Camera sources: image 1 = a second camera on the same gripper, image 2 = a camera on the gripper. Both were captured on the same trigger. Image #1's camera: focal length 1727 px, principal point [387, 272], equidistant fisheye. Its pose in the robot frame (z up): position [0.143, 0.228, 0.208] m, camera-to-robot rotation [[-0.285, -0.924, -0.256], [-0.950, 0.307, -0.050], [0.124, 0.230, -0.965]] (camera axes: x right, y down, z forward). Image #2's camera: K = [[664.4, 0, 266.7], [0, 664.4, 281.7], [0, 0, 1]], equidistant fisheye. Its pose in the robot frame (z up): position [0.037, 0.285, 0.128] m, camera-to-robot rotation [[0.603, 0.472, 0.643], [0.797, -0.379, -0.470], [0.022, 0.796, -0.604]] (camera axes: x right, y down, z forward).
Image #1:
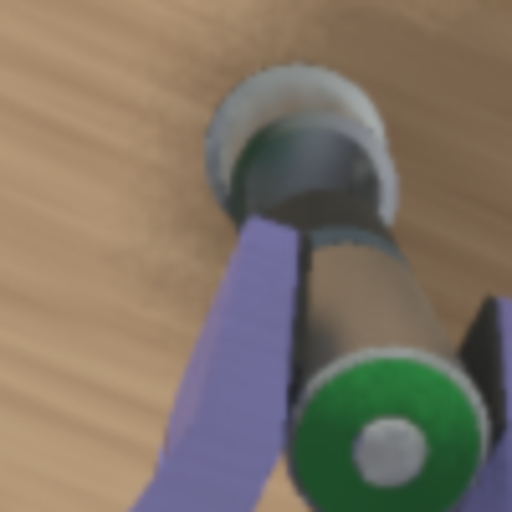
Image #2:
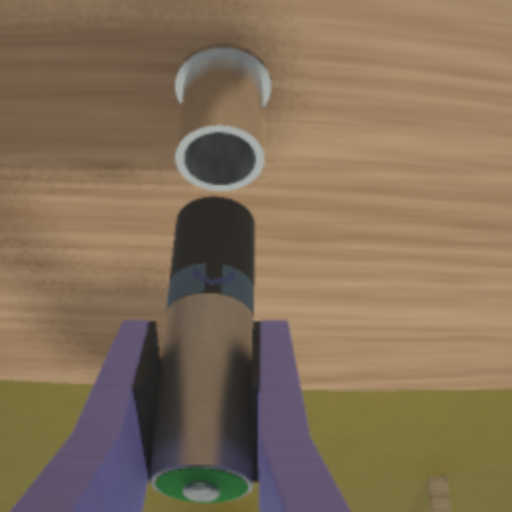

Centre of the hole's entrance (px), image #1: [313, 194]
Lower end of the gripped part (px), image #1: [321, 260]
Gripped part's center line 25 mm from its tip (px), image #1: [349, 338]
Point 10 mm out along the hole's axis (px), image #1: [321, 212]
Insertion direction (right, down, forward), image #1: [-0.12, -0.23, 0.97]
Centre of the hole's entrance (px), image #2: [219, 159]
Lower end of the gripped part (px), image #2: [215, 223]
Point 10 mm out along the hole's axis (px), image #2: [218, 194]
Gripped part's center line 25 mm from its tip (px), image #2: [208, 338]
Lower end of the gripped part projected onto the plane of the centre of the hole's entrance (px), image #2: [218, 149]
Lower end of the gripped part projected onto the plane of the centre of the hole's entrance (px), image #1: [305, 218]
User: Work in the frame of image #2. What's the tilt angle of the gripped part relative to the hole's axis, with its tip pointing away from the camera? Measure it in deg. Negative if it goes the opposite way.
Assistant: 2
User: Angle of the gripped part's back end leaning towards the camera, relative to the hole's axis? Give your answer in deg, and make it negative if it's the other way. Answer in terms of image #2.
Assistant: 2
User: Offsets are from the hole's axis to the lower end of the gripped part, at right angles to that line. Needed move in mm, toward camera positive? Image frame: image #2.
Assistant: -2.7 mm
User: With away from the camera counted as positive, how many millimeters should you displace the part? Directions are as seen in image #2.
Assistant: 2.7 mm
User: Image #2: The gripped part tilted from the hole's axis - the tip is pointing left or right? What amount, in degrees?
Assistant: 1° right
